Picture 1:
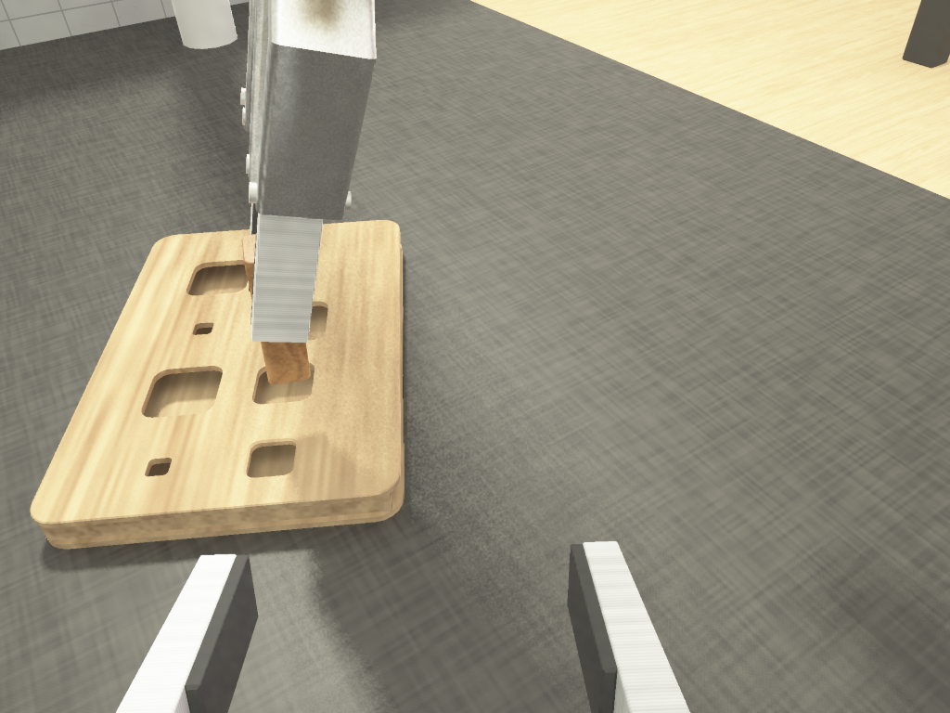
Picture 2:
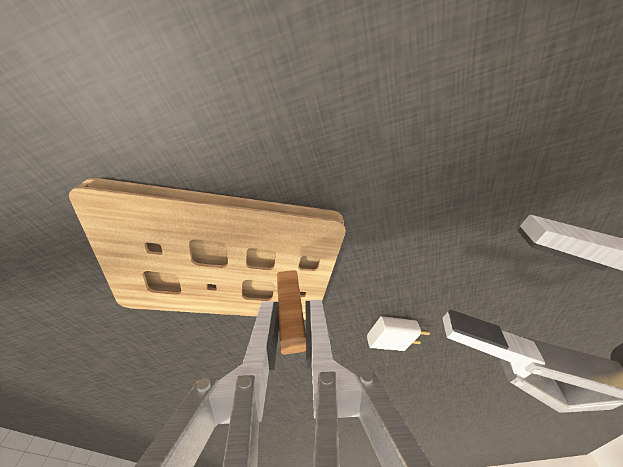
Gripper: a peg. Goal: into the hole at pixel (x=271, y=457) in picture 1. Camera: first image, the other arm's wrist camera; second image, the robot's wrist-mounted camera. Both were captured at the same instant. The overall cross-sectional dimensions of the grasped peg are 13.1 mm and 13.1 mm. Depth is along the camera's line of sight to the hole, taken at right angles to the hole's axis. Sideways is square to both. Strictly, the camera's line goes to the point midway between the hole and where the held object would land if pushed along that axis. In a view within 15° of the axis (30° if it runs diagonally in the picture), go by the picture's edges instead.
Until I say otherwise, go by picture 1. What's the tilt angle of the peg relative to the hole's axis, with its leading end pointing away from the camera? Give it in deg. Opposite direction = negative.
6
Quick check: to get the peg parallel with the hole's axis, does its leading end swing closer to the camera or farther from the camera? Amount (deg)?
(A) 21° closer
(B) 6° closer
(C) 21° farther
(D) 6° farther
B
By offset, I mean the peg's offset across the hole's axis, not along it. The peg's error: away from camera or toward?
Away from the camera.
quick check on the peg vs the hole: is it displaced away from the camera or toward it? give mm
away from the camera, 14 mm
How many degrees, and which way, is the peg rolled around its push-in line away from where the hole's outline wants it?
11° counterclockwise.
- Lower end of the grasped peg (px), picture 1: (288, 368)
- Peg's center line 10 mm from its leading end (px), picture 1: (284, 346)
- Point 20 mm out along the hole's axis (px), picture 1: (256, 413)
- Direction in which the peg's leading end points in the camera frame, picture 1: [-0.06, 0.71, 0.71]
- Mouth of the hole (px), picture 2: (309, 264)
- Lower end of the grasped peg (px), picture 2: (287, 278)
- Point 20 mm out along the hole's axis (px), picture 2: (310, 285)
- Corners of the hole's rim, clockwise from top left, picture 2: (301, 256), (321, 258), (317, 272), (298, 270)
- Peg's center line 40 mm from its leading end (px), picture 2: (292, 331)
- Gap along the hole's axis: 23 mm
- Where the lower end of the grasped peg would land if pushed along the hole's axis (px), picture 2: (288, 254)
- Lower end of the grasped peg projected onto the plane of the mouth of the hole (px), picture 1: (301, 418)
